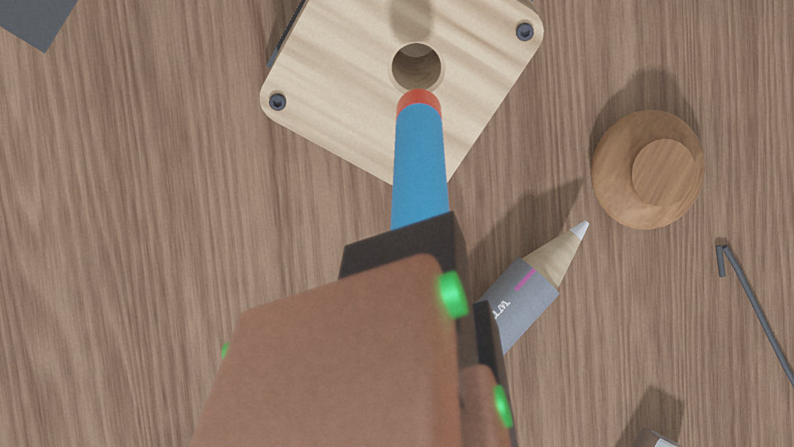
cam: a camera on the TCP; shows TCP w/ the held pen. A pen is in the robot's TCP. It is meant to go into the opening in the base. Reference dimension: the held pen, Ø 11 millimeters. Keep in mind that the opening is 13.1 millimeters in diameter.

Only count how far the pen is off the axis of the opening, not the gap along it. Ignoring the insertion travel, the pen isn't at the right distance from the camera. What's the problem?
It's too far from the camera.
